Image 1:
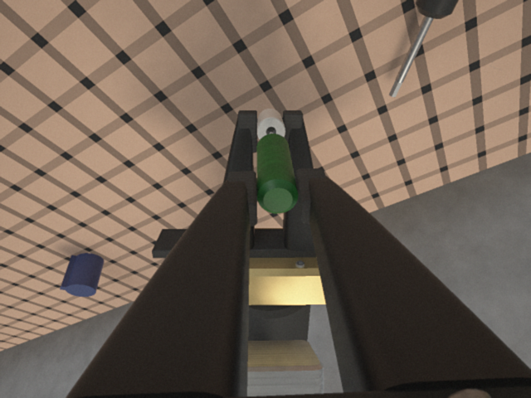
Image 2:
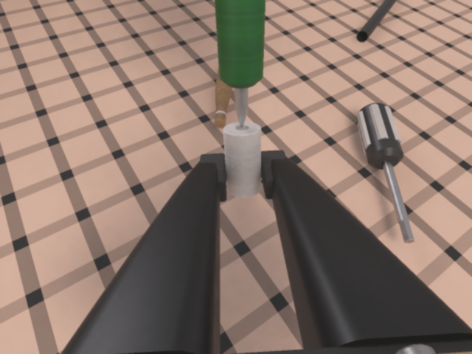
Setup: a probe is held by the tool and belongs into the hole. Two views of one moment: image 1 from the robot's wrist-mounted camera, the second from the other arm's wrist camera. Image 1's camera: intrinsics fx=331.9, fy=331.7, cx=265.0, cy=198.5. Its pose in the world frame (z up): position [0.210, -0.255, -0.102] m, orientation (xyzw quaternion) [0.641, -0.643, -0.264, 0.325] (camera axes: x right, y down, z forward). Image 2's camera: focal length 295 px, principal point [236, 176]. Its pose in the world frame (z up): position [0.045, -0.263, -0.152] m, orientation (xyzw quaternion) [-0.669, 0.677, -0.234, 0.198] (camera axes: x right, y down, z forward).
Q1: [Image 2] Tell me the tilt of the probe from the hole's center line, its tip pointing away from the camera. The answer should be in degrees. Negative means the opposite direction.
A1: +9
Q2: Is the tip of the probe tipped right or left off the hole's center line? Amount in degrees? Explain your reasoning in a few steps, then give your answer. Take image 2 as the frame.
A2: Tip at [241, 127]
30 mm back along its center line: [240, 29]
If it were straight, that would be at [238, 27]
The difference has a component of 1.8 px right
At about 3.59 px/mm, that's 1.8 / 3.59 = 0.5 mm
Its back end leans asin(0.5 / 30) = 1° that way, so its tip points left
So: 1 deg left
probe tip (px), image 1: [271, 132]
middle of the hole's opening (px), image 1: [271, 131]
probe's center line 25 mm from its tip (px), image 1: [273, 156]
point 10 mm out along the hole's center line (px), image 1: [271, 137]
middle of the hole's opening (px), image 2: [242, 127]
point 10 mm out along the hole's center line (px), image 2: [241, 97]
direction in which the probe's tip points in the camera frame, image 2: [0.03, 0.78, 0.62]
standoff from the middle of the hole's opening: 0.2 mm
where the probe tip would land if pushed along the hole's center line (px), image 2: [241, 127]
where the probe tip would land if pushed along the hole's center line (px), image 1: [271, 132]
